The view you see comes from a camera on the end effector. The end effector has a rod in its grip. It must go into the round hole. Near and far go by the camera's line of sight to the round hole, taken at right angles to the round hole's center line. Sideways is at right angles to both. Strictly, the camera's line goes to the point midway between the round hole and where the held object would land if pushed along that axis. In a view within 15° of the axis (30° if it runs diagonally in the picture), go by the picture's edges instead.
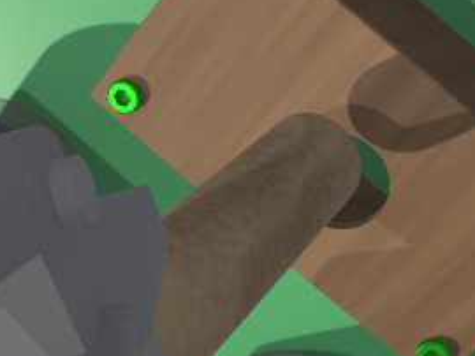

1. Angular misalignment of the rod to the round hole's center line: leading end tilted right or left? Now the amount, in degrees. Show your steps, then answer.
Leading end at [311, 162]
30 mm back along its center line: [230, 240]
If it were straight, that would be at [259, 251]
The difference has a component of 31.1 px left
At about 7.67 px/mm, that's 31.1 / 7.67 = 4.1 mm
Its back end leans asin(4.1 / 30) = 8° that way, so its leading end points right
Answer: Right, 8°

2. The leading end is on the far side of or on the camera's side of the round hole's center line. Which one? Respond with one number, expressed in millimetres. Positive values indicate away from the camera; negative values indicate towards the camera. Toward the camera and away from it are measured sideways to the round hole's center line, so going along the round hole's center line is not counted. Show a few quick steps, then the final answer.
Leading end at [311, 162], round hole at [337, 181]
Gap along the axis ≈ 11.7 mm
Pushed straight in, it lands at [327, 135]
Its miss has a component of 36.6 px towards the camera
Scale that way ≈ 5.33 px/mm
Offset = 36.6 / 5.33 = 6.9 mm
Answer: -6.9
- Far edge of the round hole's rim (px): [315, 222]
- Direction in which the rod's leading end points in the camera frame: [0.39, -0.24, 0.89]
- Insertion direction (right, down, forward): [0.26, -0.28, 0.92]
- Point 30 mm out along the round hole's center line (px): [295, 266]
